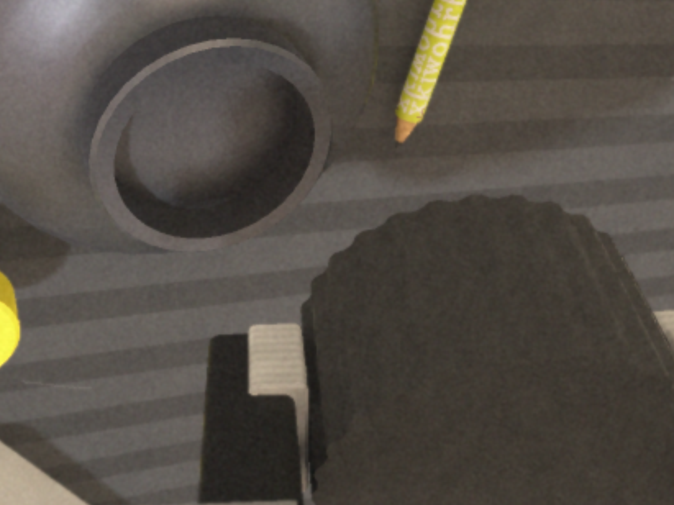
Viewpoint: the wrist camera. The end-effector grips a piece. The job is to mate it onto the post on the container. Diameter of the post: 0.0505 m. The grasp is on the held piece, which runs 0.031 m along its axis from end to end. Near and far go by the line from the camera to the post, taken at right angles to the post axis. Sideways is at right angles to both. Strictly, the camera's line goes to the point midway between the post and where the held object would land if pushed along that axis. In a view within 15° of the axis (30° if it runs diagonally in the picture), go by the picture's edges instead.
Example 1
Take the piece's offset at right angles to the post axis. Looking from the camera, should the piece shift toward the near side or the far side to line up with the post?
Near side

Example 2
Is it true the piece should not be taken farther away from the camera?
Yes

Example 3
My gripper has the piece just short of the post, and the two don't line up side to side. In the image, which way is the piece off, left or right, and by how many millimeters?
Right, 22 mm

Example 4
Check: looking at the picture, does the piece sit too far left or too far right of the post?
Too far right

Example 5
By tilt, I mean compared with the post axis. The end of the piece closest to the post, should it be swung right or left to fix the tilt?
It should be swung left.

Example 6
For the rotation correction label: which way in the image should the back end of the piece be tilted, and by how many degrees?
Right, 16°

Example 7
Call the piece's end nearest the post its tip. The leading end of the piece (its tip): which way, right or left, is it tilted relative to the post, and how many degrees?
Right, 16°
